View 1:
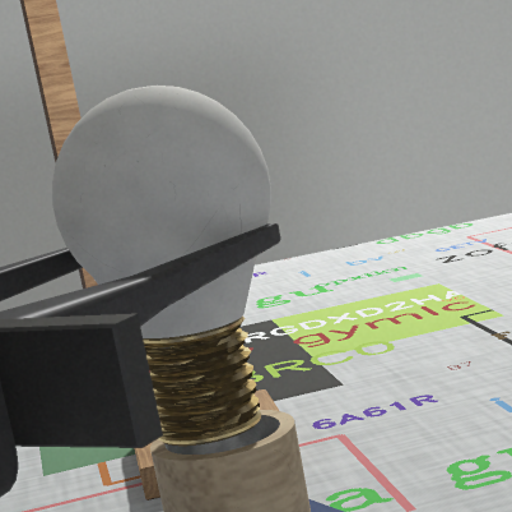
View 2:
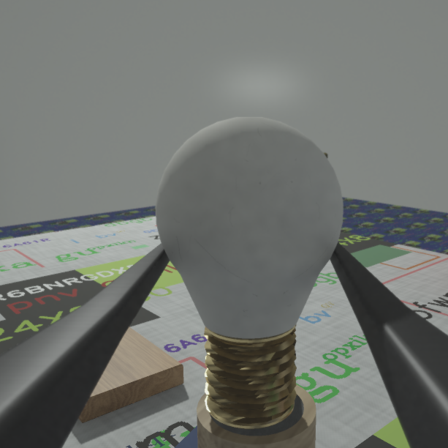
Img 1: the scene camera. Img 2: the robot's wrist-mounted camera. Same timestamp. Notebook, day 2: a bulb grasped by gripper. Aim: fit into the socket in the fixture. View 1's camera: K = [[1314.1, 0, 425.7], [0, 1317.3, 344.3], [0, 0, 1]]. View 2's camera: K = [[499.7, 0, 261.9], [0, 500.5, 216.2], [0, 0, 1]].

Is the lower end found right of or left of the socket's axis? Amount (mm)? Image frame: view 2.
left, 2 mm

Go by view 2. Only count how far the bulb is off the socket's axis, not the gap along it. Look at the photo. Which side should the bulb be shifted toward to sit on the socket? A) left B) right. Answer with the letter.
B

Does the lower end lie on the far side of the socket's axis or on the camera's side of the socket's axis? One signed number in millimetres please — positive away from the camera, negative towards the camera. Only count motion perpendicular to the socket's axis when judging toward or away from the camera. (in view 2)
-2
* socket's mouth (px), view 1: [222, 433]
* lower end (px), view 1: [209, 428]
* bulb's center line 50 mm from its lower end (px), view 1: [168, 220]
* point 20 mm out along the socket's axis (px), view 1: [207, 353]
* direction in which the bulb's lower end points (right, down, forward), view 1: [0.15, 0.96, 0.25]
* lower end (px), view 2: [250, 403]
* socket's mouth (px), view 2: [256, 406]
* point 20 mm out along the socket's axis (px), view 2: [256, 342]
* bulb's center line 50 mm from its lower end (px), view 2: [249, 232]
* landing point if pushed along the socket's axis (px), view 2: [250, 411]
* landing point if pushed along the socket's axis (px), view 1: [211, 437]
